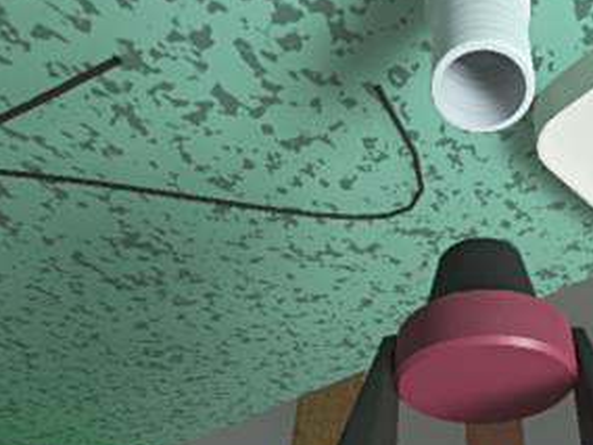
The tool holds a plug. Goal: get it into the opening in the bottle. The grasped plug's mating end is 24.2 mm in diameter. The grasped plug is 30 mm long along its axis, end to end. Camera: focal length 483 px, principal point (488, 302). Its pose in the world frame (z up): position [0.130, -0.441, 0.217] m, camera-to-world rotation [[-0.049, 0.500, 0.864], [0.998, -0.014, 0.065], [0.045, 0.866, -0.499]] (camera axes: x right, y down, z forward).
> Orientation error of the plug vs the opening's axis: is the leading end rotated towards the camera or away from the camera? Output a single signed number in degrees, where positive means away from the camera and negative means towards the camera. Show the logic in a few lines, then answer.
If it were straight, the plug would be seen about 56° from end-on
It's seen about 49° from end-on
Its back end leans 56 - 49 = 7° towards the camera, so its leading end points away from the camera
=> 7
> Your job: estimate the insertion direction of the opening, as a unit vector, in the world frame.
[0.00, 0.00, -1.00]
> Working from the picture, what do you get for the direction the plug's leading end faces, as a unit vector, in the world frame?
[0.12, 0.01, -0.99]
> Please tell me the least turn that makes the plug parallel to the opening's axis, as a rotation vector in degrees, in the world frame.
[0, 7, 0]
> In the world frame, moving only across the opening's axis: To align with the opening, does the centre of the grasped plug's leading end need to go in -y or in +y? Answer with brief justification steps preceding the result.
Move right ≈ 2.8 mm, along [-0.08, 1.00, 0.00]
Move away from the camera ≈ -0.6 mm, along [1.00, 0.08, 0.00]
y: 2.8 × 1.0 + -0.6 × 0.08 = 2.8 mm
=> +y
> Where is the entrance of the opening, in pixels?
(482, 91)
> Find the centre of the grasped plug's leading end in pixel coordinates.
(480, 267)
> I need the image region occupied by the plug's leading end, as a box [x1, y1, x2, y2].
[437, 237, 523, 293]
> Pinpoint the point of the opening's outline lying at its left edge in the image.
(438, 93)
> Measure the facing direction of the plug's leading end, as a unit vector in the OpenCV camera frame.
[-0.04, -0.80, 0.60]
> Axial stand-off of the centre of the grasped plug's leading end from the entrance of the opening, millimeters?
58.6 mm
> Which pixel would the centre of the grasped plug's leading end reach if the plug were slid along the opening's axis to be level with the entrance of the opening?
(472, 93)
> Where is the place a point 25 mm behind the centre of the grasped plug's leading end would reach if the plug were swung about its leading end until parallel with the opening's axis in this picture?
(485, 374)
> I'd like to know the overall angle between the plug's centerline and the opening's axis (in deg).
7°
